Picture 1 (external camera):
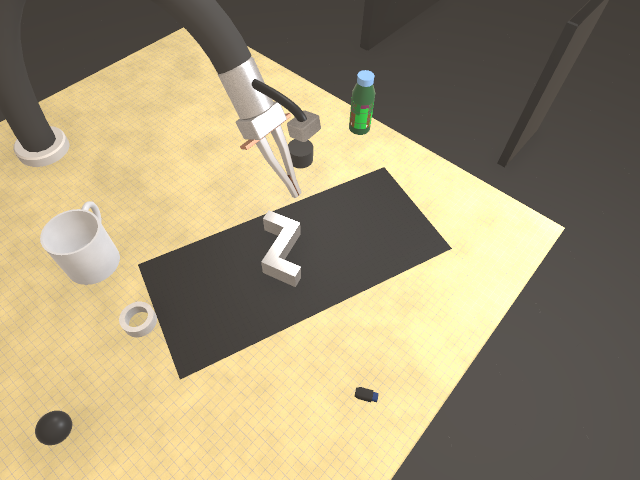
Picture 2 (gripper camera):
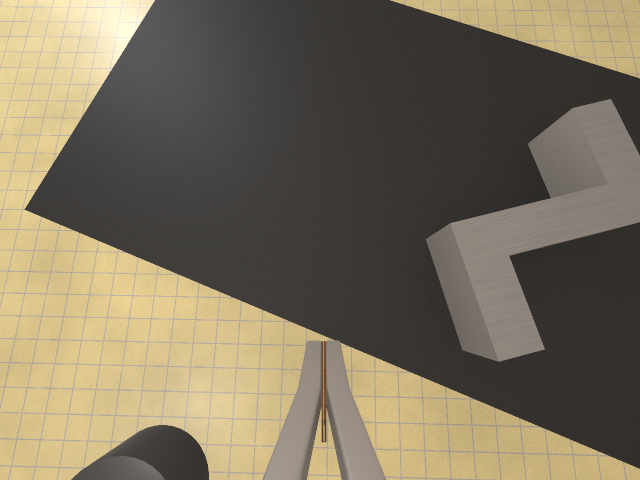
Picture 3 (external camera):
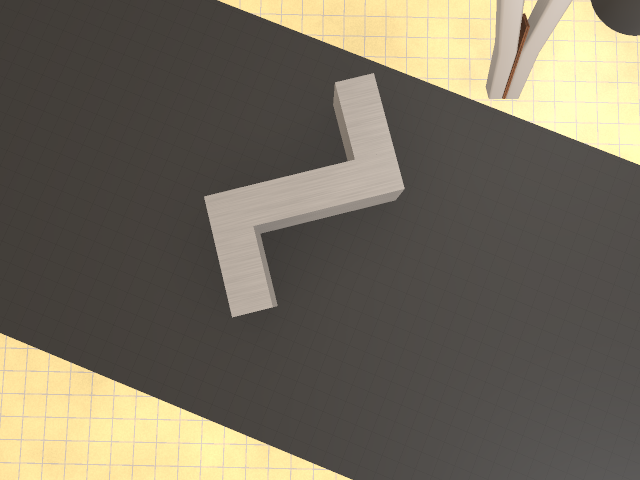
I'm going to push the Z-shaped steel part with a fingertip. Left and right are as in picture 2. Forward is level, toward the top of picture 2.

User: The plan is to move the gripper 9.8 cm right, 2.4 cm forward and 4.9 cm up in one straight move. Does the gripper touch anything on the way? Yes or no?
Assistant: No

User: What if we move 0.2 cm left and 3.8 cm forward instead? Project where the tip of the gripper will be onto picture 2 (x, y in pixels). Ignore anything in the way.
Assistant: (319, 268)

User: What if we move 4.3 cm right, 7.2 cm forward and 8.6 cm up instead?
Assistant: (500, 86)
